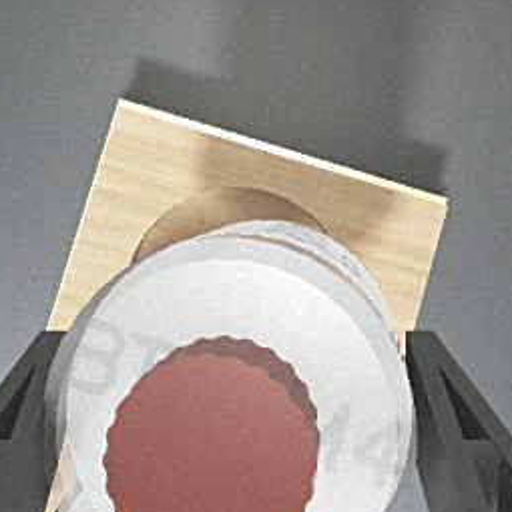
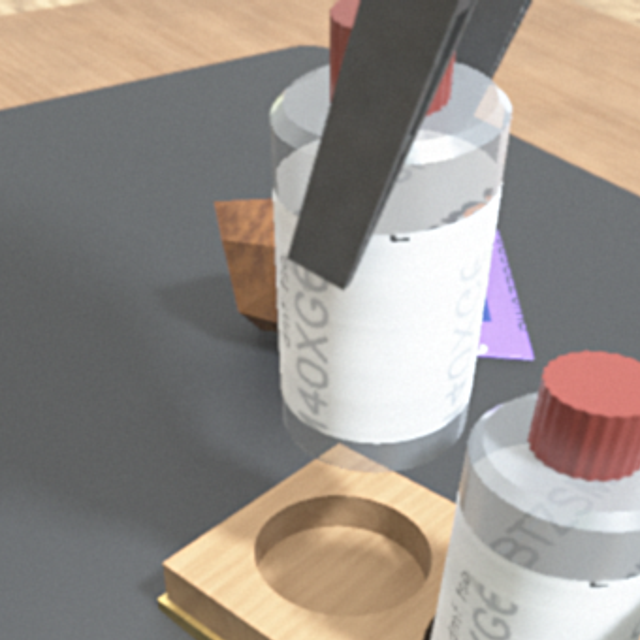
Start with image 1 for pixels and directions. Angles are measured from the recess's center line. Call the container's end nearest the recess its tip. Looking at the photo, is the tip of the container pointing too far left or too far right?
It's pointing too far right.
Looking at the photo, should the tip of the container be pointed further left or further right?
It should be pointed further left.
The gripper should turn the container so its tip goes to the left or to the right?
So the tip goes to the left.
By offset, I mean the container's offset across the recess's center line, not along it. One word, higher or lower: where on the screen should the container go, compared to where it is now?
higher
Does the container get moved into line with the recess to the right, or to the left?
left
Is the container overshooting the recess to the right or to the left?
right
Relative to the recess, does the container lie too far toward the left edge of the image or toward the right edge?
It lies too far toward the right edge.
